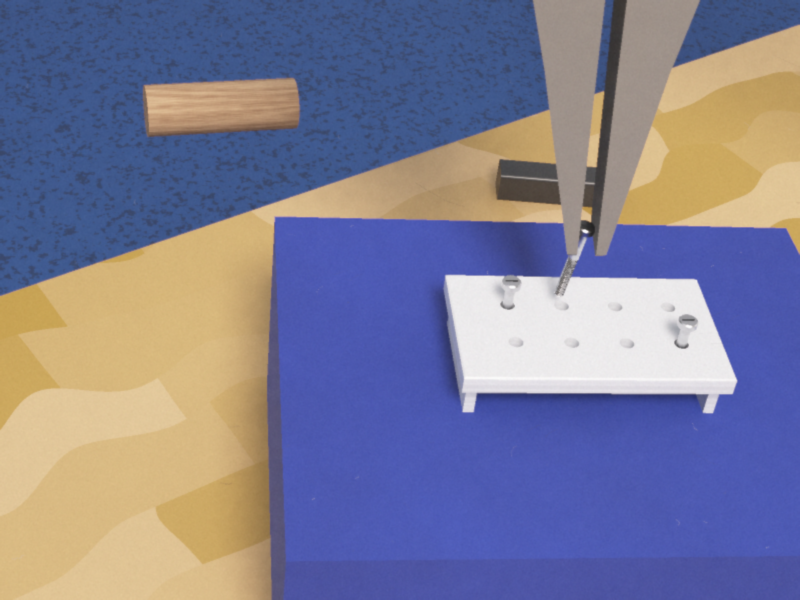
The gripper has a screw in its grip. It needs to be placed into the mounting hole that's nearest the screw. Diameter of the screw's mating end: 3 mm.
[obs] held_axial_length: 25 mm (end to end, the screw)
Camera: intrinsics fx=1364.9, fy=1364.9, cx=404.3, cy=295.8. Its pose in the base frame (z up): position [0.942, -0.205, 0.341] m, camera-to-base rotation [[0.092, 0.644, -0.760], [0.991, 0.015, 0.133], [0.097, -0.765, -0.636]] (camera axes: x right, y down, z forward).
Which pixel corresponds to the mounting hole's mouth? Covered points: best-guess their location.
[561, 305]

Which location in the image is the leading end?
[558, 293]

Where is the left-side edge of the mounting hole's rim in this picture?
[554, 304]

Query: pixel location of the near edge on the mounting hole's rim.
[560, 310]

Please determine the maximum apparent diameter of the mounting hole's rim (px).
15 px

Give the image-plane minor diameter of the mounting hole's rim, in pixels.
9 px

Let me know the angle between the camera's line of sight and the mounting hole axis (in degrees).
51.2°

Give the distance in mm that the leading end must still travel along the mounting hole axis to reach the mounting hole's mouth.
4.3 mm

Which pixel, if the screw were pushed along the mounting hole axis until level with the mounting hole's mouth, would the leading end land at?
[556, 305]

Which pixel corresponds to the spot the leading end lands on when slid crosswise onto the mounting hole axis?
[564, 294]

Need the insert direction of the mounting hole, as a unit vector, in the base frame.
[0.00, 0.00, -1.00]

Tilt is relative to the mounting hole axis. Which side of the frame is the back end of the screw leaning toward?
Right

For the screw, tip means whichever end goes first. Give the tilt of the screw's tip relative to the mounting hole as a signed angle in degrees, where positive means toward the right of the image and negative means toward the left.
-7.5°

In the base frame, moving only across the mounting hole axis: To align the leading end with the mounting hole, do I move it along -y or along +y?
+y

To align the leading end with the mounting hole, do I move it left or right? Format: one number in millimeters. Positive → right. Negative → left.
1.5

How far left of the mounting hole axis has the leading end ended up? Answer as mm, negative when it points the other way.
1.5

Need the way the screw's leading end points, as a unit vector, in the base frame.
[-0.02, -0.13, -0.99]
